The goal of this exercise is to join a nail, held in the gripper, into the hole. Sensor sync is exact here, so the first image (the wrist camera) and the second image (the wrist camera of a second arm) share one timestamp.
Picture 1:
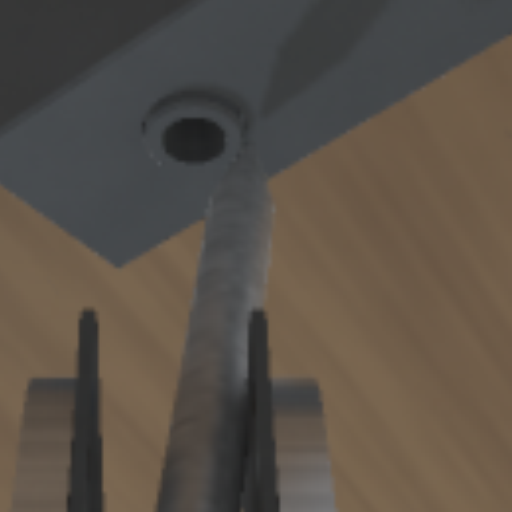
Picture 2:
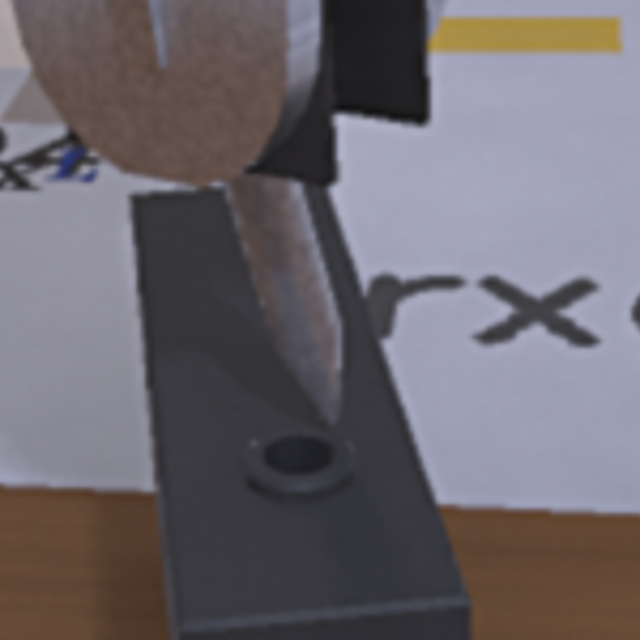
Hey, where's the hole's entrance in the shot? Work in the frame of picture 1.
(194, 140)
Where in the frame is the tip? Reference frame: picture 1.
(250, 144)
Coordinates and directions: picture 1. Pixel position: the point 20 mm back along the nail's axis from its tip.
(225, 319)
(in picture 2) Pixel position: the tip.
(333, 422)
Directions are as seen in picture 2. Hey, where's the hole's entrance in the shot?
(299, 454)
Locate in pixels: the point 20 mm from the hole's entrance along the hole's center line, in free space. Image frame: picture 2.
(291, 219)
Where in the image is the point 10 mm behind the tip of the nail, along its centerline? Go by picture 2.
(301, 315)
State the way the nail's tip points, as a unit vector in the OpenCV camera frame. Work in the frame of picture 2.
[0.29, 0.78, 0.55]
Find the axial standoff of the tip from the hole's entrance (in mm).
0.4 mm
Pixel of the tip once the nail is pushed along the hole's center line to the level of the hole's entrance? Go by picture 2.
(333, 426)
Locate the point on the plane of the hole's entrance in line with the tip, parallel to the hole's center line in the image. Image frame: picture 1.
(250, 140)
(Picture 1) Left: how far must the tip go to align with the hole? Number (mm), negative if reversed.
4.8
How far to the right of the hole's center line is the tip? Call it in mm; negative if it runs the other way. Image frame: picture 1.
4.8
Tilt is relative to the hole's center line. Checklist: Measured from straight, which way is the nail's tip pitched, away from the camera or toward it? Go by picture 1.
The tip is pitched 11° away from the camera.
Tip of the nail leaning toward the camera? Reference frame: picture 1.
No
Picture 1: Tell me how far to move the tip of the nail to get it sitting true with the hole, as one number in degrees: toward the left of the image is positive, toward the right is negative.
7°
